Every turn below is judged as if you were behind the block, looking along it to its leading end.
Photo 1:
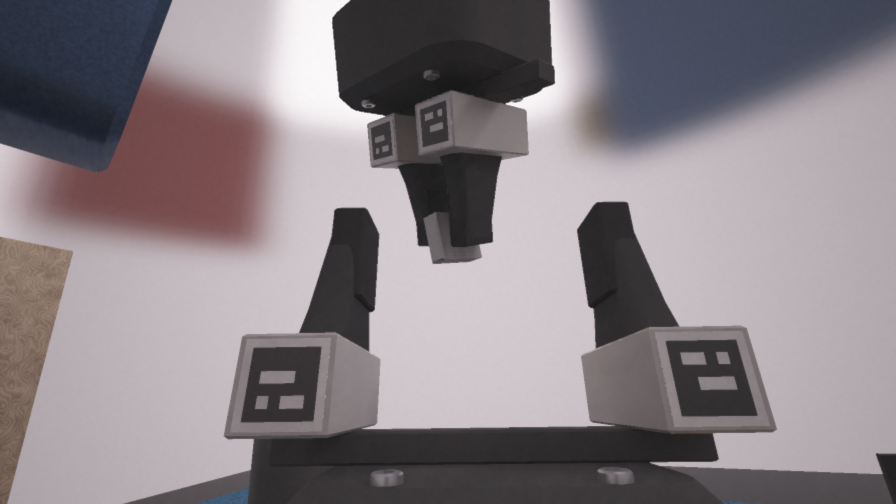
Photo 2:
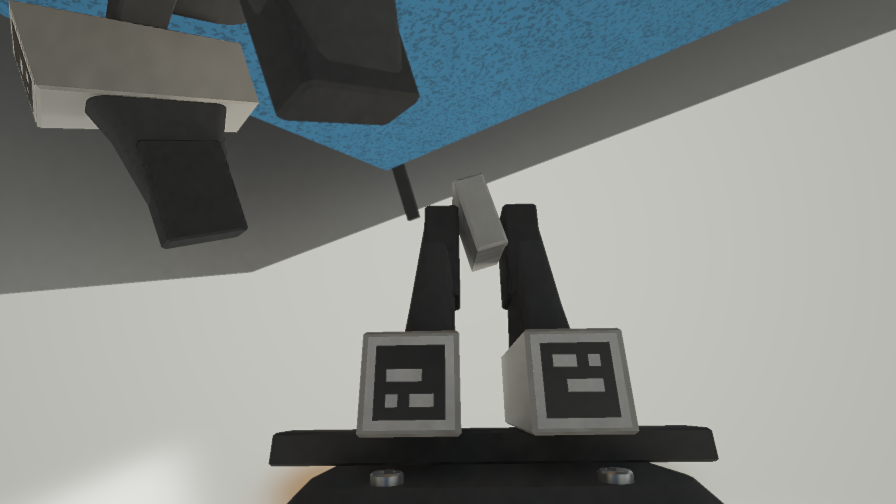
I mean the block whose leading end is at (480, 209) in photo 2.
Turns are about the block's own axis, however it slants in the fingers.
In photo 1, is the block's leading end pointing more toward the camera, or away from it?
Toward
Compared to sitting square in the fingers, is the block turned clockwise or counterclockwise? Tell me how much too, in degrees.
17 degrees clockwise
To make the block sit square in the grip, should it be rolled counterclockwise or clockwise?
Counterclockwise
